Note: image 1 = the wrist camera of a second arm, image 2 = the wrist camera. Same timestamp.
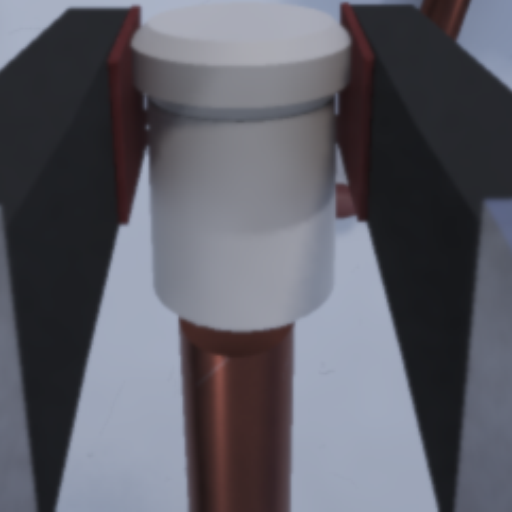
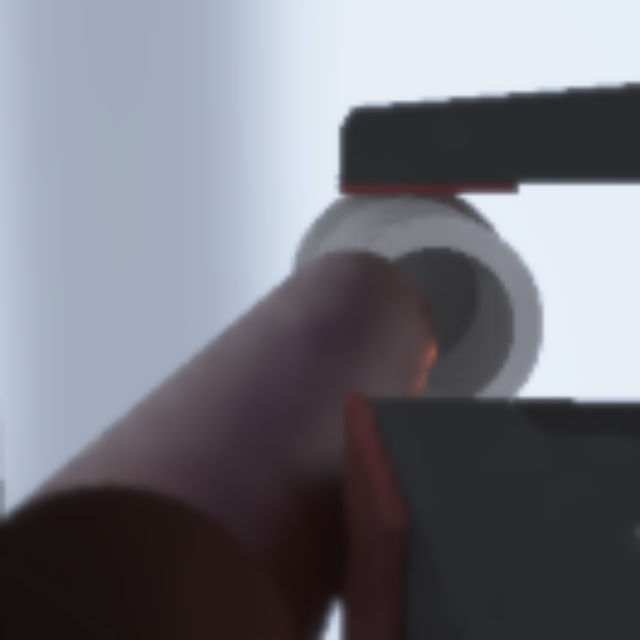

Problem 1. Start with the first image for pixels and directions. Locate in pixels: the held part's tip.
(236, 310)
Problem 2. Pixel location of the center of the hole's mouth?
(243, 278)
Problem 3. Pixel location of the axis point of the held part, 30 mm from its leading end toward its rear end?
(239, 471)
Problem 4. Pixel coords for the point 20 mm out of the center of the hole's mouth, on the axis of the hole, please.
(245, 429)
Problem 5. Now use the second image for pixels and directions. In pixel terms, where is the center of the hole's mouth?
(433, 328)
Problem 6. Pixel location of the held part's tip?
(351, 334)
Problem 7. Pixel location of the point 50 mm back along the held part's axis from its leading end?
(262, 458)
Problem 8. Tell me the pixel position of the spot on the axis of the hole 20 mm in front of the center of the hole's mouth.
(466, 365)
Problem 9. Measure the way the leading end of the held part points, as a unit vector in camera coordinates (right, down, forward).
[0.19, -0.19, 0.96]
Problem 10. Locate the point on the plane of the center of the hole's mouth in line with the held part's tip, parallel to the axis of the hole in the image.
(342, 318)
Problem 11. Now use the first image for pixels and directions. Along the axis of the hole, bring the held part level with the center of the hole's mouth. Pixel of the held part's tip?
(235, 242)
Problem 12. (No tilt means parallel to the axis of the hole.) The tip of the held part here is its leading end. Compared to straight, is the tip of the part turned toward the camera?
Yes
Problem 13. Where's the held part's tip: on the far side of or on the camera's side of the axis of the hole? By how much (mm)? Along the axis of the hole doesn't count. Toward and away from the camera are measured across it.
far side, 8.6 mm
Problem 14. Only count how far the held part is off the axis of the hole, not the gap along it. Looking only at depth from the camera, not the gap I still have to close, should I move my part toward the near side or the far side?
Toward the near side.
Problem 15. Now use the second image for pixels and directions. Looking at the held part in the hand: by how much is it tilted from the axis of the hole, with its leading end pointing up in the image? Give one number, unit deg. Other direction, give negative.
0
